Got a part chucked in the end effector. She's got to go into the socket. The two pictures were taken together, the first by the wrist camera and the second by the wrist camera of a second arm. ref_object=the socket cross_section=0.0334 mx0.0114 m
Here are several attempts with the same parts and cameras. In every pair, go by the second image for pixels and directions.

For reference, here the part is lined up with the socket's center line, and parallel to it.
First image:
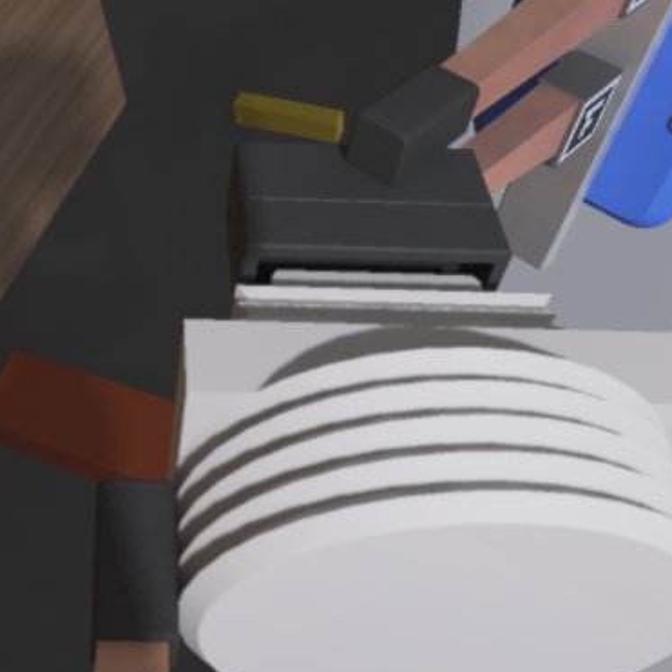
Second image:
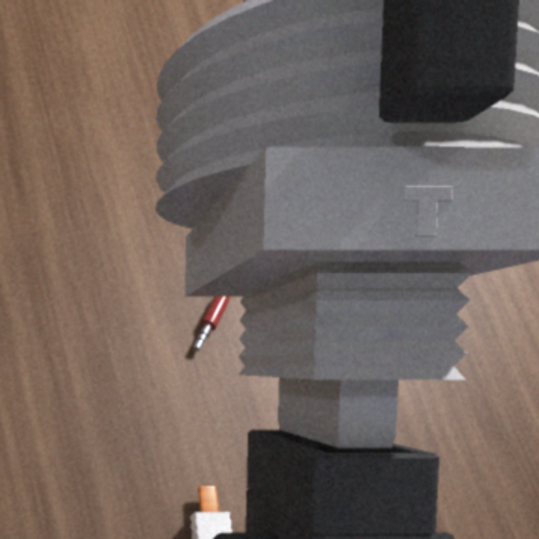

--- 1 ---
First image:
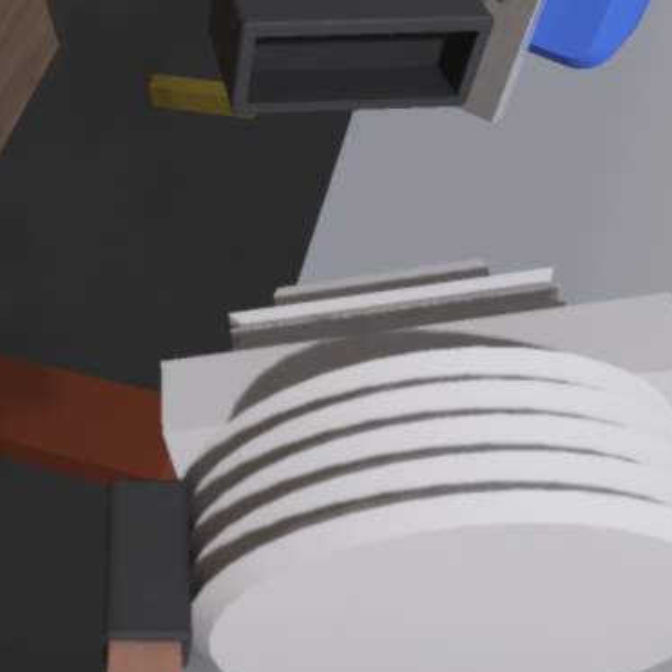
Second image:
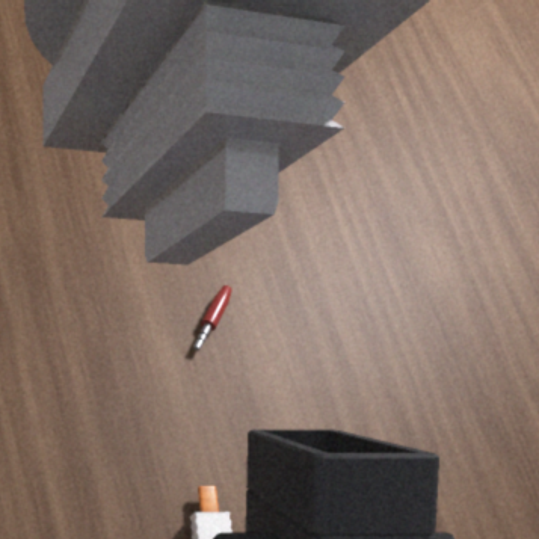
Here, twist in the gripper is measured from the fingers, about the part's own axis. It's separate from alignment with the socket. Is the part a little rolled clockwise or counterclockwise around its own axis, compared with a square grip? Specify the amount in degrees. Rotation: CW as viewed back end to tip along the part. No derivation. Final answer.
14° counterclockwise

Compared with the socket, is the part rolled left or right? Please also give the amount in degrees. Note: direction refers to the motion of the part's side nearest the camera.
14° right

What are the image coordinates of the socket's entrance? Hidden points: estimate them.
(328, 440)

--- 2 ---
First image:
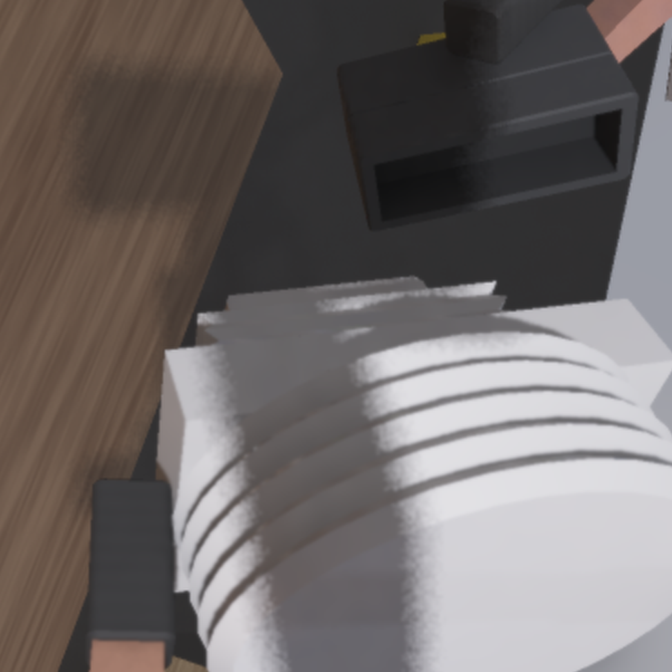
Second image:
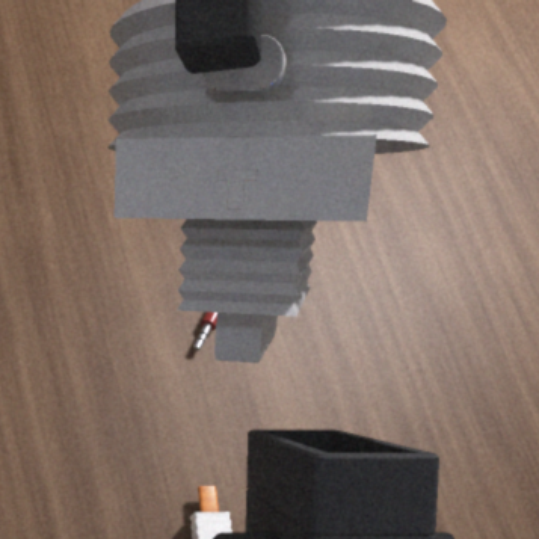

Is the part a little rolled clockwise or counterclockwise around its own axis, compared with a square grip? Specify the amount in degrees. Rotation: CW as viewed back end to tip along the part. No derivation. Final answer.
0°

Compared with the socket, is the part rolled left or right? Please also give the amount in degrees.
19° left

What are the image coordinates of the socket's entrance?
(328, 440)

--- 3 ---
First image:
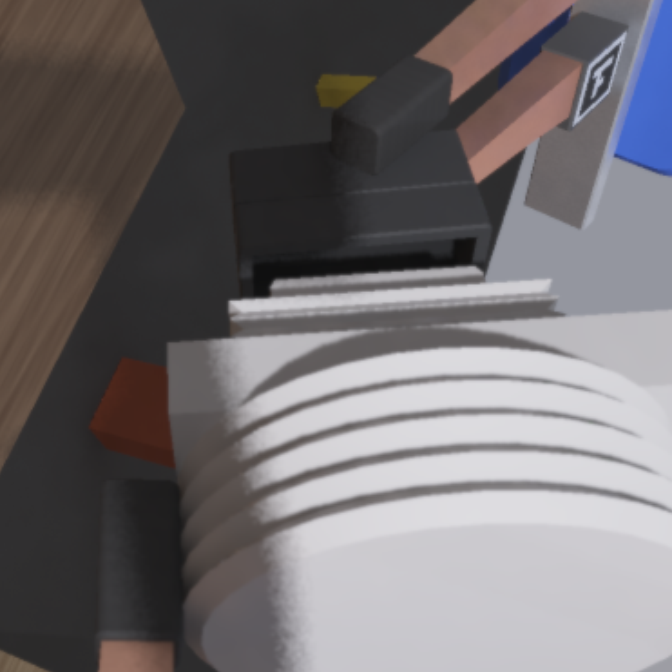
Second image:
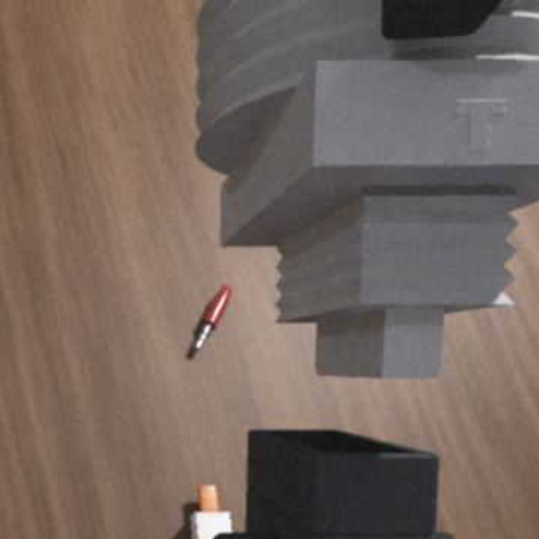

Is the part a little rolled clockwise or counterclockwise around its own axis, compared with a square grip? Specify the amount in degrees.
8° counterclockwise

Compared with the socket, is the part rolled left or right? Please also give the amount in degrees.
1° left

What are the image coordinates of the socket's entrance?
(328, 440)

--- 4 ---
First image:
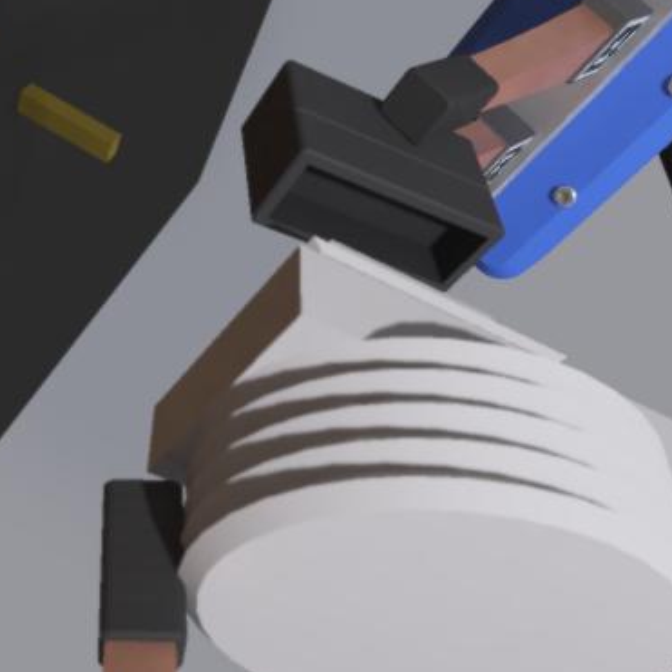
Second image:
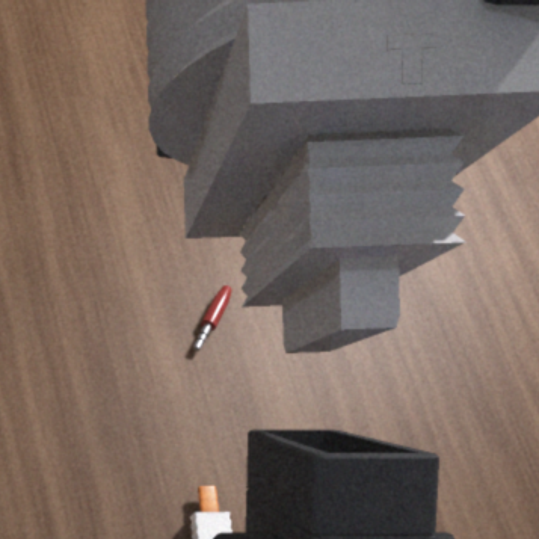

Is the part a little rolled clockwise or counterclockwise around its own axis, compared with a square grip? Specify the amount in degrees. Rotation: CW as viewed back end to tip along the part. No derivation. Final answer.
25° clockwise

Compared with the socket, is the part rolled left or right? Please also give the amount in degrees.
1° left

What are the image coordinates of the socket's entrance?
(328, 440)
